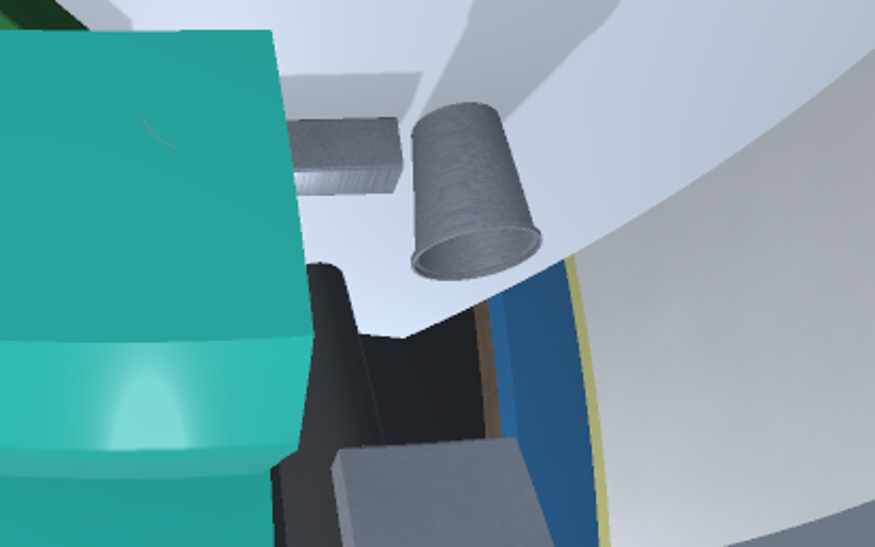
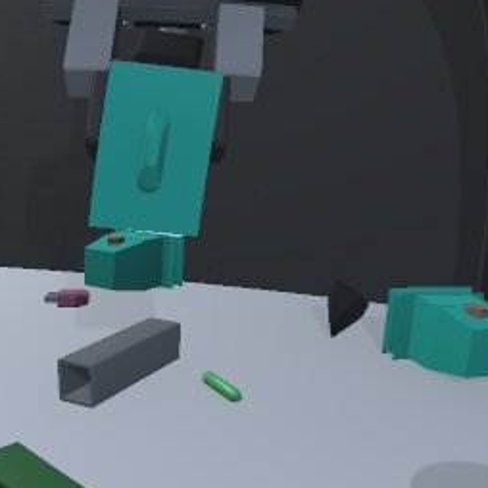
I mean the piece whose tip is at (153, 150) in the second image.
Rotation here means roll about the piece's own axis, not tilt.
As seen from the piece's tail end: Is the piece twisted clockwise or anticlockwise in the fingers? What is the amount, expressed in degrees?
5 degrees anticlockwise
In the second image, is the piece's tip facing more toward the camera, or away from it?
Toward
